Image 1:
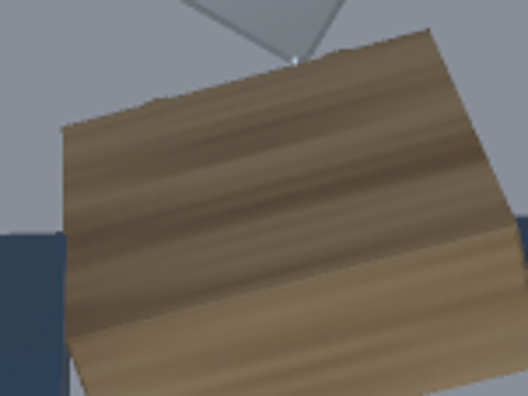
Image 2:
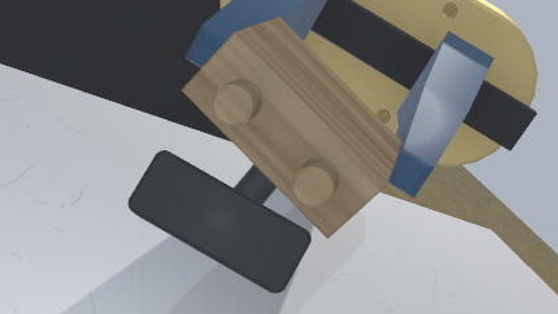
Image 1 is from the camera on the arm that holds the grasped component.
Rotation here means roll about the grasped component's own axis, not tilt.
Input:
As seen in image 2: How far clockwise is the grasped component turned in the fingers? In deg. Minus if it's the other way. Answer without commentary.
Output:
14

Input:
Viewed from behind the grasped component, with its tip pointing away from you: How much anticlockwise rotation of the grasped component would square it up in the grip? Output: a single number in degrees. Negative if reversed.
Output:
-14

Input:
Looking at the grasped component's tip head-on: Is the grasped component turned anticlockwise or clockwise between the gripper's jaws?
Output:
Clockwise
